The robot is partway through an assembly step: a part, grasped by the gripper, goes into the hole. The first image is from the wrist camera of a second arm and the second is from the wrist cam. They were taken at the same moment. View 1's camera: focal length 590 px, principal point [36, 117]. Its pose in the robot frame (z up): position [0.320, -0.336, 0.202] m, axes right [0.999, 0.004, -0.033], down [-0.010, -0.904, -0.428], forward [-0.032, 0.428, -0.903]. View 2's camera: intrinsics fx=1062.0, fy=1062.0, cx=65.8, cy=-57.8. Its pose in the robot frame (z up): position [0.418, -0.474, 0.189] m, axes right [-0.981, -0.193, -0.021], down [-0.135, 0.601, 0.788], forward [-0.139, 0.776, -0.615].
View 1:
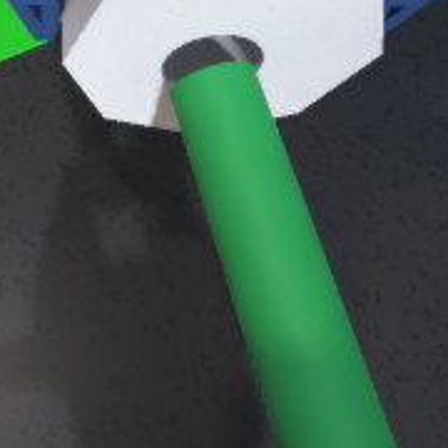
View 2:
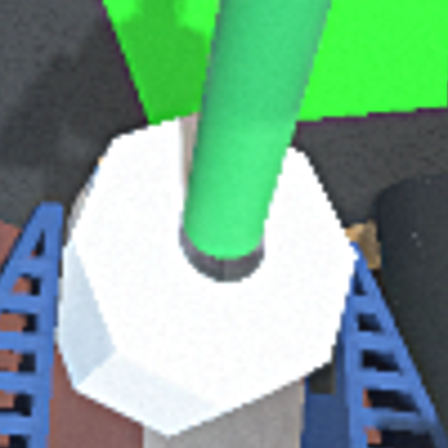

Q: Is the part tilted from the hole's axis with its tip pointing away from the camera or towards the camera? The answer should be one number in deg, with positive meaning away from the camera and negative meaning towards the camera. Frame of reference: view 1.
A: -11.9
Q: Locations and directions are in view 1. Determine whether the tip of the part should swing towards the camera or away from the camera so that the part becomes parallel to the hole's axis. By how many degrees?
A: Away, 11.9 deg
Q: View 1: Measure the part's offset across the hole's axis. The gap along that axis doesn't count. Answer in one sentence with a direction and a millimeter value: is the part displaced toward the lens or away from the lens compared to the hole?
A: It is displaced 2 mm away from the lens.
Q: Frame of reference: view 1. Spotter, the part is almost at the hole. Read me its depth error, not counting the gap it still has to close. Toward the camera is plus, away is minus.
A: -2 mm
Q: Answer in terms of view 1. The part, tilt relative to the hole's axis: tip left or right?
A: Left
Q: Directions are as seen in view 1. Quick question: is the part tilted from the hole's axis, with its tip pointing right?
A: No
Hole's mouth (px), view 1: [211, 65]
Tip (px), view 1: [211, 82]
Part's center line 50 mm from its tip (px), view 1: [305, 358]
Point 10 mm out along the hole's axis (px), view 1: [219, 110]
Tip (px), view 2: [223, 219]
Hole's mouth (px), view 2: [222, 235]
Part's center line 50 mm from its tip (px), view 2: [256, 76]
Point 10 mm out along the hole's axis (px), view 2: [238, 219]
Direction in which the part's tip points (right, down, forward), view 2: [0.00, 0.67, 0.75]
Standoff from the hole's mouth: 2 mm
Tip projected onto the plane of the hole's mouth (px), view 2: [220, 223]
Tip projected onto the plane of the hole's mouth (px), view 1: [210, 73]
